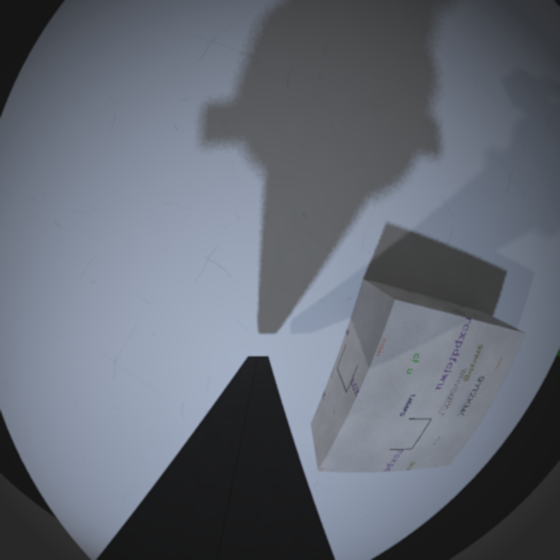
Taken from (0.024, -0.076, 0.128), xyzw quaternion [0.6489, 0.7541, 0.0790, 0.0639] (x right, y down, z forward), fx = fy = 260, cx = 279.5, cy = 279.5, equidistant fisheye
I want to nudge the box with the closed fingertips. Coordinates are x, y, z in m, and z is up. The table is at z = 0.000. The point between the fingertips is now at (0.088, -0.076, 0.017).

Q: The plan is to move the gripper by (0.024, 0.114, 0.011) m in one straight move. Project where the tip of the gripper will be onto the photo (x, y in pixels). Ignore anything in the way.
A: (443, 415)

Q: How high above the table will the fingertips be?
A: 0.028 m

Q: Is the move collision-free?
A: No

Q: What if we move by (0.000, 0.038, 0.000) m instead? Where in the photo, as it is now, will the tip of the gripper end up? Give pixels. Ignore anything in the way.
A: (334, 370)

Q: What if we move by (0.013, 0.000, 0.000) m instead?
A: (255, 383)

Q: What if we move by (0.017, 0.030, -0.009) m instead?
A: (310, 385)

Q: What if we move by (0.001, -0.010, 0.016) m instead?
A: (233, 378)

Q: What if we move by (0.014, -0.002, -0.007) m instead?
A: (252, 376)
